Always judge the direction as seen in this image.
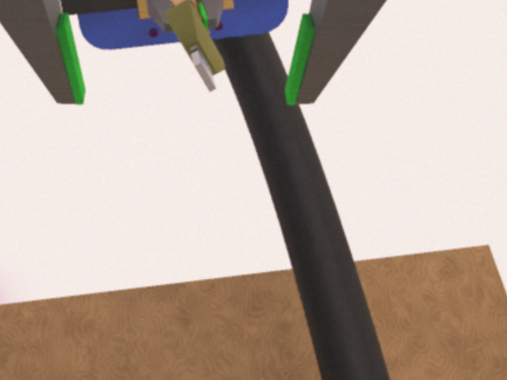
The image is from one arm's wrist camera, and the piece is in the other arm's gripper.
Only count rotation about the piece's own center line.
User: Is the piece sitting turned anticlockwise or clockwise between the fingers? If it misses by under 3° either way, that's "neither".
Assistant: Anticlockwise
